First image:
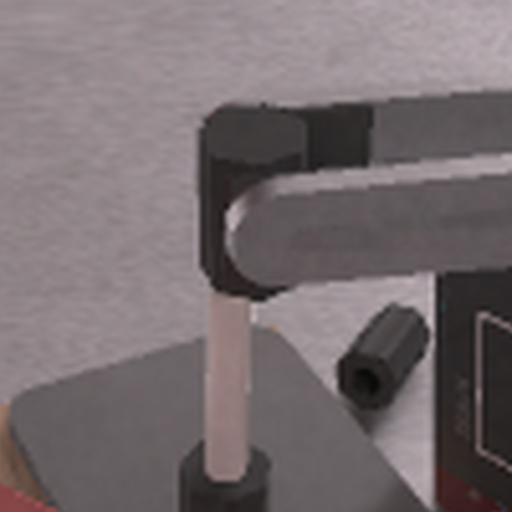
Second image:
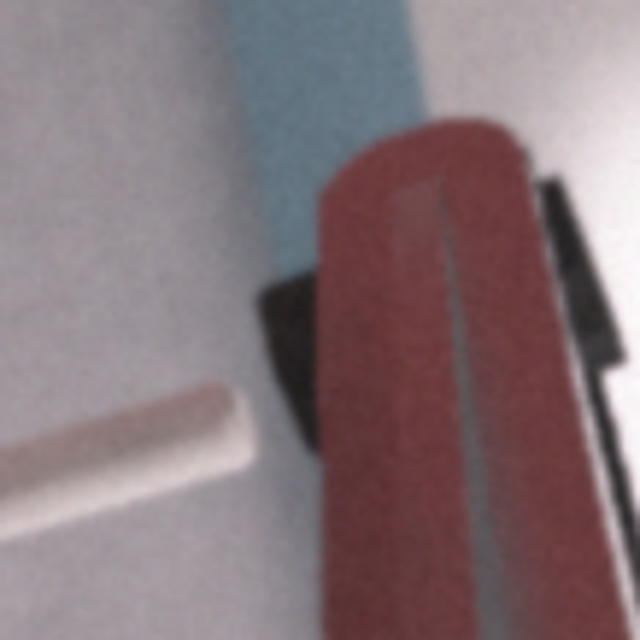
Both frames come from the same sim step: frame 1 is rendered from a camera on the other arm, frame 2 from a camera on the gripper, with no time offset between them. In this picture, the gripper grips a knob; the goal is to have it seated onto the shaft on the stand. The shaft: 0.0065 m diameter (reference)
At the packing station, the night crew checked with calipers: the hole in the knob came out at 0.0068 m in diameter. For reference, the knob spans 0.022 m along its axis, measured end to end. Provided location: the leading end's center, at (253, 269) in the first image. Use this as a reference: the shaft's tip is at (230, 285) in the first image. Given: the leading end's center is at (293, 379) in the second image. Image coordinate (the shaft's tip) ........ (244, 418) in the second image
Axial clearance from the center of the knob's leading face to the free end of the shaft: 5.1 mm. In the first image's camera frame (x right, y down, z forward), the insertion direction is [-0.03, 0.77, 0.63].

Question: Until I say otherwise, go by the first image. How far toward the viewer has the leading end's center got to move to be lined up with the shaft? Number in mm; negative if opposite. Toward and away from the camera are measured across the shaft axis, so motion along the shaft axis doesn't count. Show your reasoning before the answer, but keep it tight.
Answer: The first image: leading end at (253, 269), shaft at (230, 285)
The second image: leading end at (293, 379), shaft at (244, 418)
Let g be the gap along the axis, d the offset away from the first image's camera, and s the offset to the right in the first image
s ≈ 3.1 mm
In the first image it looks 2.3 mm out along the axis: 0.8 g + 0.6 d - 0.01 s = 2.3
In the second image it looks -1.6 mm across the axis (down is positive): 0.93 d + 0.38 s = -1.6
Solving: g = 5.2 mm, d = -3.0 mm
=> -3.0
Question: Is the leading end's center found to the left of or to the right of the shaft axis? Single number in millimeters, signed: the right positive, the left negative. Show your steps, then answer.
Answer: Leading end at (253, 269), shaft at (230, 285)
Gap along the axis ≈ 5.1 mm
Pushed straight on, it lands at (252, 299)
Its miss has a component of 22.5 px to the right
Scale that way ≈ 7.19 px/mm
Offset = 22.5 / 7.19 = 3.1 mm
=> 3.1
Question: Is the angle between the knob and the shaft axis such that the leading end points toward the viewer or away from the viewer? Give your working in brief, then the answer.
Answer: Leading end at (253, 269)
20 mm back along its center line: (253, 147)
If it were straight, that would be at (257, 143)
The difference has a component of 4.2 px toward the viewer
At about 4.02 px/mm, that's 4.2 / 4.02 = 1.0 mm
Its back end leans asin(1.0 / 20) = 3° that way, so its leading end points away from the viewer
=> Away
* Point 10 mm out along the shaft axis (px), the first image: (231, 226)
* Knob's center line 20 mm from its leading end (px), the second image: (563, 277)
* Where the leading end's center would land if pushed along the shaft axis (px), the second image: (225, 400)
